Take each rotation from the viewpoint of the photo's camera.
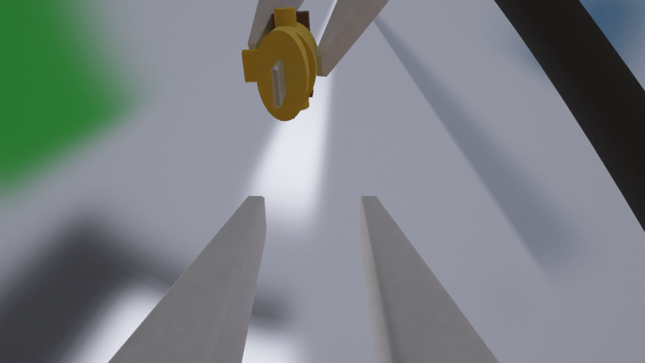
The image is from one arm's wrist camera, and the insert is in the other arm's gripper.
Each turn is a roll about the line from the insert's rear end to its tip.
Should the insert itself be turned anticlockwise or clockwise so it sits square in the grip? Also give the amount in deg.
clockwise, 6 deg
